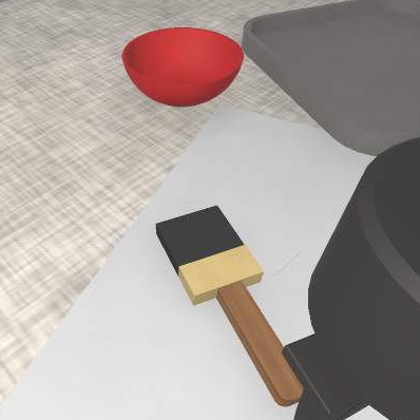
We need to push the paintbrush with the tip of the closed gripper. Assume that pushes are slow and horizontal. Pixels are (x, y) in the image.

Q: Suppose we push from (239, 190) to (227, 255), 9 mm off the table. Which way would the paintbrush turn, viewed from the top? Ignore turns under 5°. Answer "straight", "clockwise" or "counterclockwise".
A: counterclockwise
